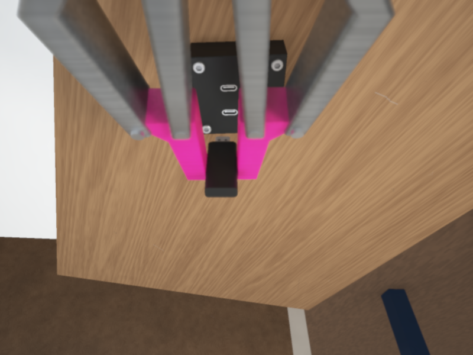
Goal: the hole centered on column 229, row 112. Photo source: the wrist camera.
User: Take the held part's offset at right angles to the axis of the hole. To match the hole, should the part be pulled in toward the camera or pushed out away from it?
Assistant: Pushed out
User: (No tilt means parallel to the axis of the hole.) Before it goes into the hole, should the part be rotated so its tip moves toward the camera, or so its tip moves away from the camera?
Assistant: It should be rotated so its tip moves toward the camera.
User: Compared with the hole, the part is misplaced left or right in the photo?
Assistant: Left
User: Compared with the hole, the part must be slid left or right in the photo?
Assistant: Right
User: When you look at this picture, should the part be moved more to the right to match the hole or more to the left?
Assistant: right
